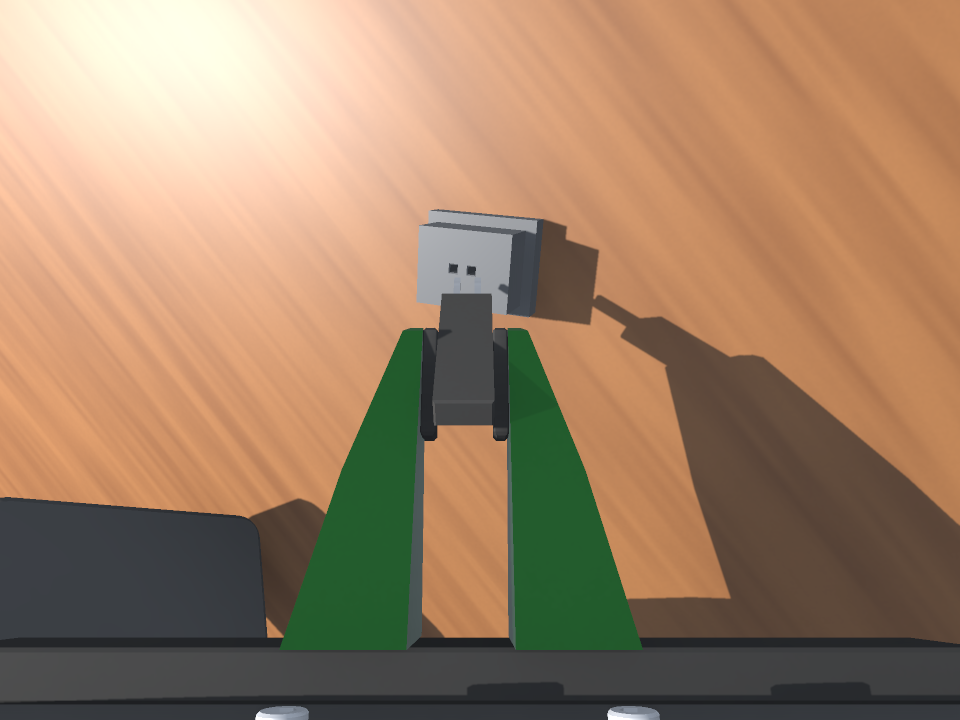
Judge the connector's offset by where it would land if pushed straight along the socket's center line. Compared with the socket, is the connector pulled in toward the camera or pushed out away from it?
Pulled in

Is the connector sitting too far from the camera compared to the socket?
No

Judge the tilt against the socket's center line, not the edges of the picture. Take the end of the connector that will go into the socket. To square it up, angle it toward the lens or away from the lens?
Toward the lens

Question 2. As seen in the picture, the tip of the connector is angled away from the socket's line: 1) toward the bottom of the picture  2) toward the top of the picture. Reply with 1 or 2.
2

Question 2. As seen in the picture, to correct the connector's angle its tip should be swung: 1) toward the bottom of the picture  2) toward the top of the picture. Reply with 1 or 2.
1

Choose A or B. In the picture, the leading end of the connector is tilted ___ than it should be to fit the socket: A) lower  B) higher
B

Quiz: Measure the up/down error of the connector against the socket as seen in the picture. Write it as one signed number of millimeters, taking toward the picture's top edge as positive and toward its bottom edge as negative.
-2.0 mm
